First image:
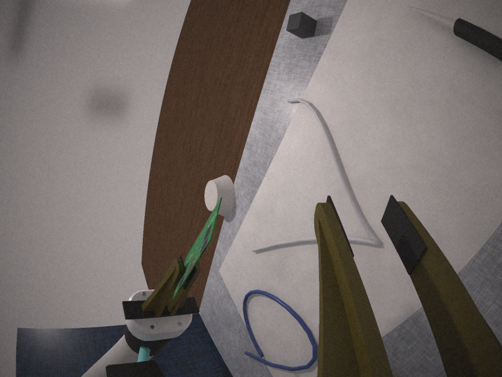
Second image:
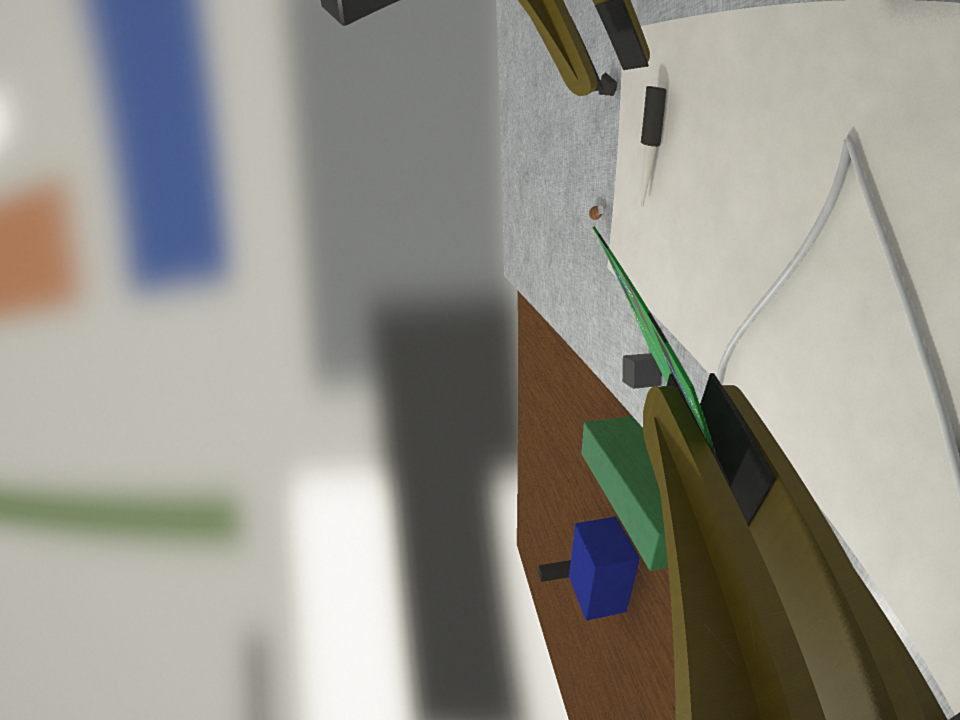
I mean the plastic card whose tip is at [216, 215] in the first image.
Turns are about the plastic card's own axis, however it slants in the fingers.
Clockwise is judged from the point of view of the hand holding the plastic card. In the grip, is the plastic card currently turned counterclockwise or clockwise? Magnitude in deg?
Counterclockwise, 31°
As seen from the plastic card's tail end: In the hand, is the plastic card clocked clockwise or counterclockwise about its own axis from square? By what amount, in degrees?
Counterclockwise, 31°
